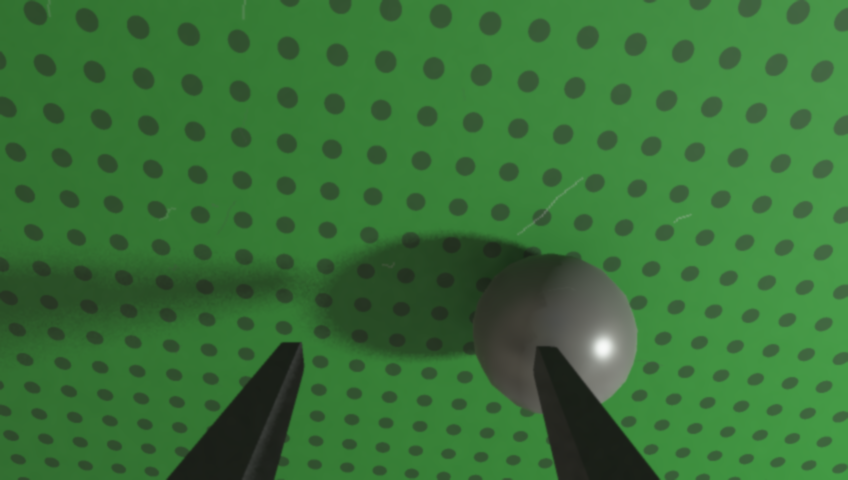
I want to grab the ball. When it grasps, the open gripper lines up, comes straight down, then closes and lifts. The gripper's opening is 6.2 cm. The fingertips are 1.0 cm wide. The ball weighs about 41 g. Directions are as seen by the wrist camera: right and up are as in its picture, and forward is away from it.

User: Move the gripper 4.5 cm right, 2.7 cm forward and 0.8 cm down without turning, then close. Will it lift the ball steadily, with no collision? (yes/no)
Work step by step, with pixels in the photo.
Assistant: Open fingertips: (462, 359) and (655, 362)
Their height above the table: 3.1 cm
Way in: clear.
The fingers overlap it by 2.0 cm from their tips.
Width at the pads: 4.8 cm
Once gripped, the pads press on it about 15° from head-on.
Weight: about 41 g
Center of mass: (551, 332), 0.7 cm horizontally from the middle of where it's gripped
The pads can hold that.
Answer: yes

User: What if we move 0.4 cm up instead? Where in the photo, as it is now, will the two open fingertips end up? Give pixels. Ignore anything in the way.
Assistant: (303, 337) and (534, 341)

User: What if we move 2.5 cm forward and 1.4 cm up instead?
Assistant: (322, 293) and (517, 296)

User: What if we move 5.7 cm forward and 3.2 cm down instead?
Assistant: (338, 405) and (502, 408)

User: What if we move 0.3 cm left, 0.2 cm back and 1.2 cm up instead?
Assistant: (289, 309) and (523, 313)
